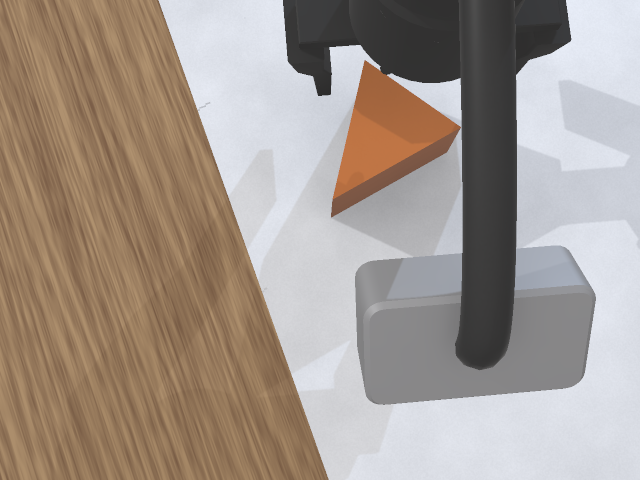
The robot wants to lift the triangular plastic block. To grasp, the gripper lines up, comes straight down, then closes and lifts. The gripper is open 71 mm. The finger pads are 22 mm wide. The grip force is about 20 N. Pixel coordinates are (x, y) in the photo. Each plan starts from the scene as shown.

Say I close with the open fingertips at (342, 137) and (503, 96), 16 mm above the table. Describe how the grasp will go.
A finger hits the triangular plastic block on the way in.

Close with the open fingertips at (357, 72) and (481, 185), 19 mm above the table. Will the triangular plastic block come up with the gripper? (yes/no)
yes

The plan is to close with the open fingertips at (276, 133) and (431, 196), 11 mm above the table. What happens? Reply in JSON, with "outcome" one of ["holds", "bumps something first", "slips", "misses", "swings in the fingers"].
{"outcome": "holds"}

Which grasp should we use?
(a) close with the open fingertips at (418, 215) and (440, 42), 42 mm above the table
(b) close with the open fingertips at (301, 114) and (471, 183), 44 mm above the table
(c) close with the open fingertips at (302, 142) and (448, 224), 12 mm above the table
(c)

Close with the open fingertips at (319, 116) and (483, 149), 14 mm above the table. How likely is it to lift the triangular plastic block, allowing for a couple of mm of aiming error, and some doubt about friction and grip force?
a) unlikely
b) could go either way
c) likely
c
